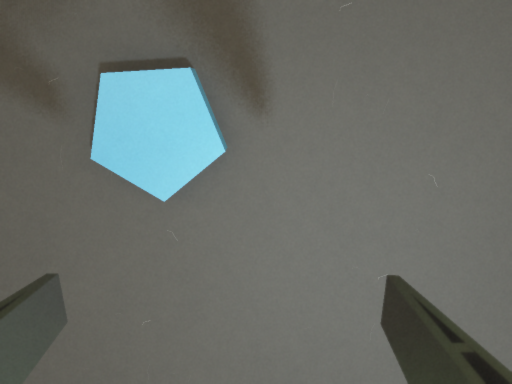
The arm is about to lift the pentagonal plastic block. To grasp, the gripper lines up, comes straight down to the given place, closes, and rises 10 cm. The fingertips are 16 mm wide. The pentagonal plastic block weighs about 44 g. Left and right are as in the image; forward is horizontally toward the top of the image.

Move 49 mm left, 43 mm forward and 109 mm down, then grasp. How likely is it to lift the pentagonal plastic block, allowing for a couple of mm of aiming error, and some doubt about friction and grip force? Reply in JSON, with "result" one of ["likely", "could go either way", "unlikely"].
{"result": "likely"}

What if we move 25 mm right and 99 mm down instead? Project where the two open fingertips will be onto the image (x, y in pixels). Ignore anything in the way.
(206, 192) and (367, 193)
